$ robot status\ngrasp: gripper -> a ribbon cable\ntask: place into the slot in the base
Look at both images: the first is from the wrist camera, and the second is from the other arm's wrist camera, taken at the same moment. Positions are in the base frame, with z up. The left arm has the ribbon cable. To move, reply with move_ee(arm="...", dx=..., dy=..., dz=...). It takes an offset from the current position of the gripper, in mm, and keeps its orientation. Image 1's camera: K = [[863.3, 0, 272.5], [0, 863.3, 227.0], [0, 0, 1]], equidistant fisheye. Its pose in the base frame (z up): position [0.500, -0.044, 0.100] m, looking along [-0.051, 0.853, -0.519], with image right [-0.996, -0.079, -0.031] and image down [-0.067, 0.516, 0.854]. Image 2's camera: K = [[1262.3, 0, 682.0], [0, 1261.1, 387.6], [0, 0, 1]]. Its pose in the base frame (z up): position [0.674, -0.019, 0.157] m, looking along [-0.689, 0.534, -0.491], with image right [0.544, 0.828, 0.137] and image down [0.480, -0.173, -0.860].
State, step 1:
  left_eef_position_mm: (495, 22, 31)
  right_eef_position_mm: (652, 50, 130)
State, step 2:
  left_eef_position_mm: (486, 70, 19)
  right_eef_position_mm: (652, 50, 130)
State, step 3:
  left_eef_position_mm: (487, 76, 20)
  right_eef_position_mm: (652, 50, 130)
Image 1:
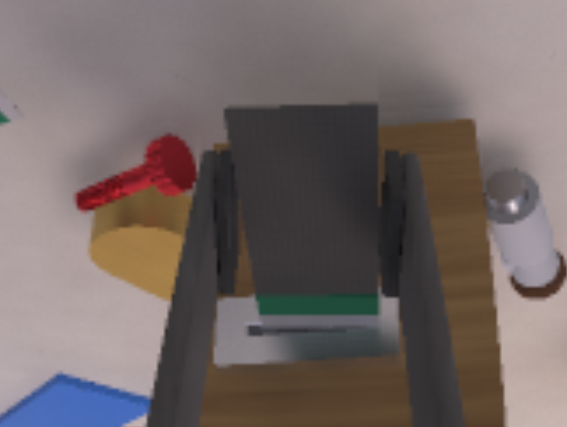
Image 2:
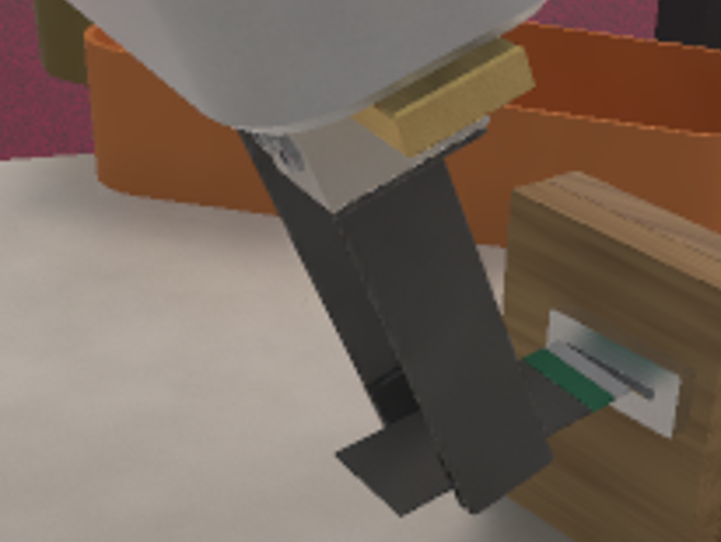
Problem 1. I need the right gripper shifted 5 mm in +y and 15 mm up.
move_ee(arm="right", dx=0, dy=5, dz=15)
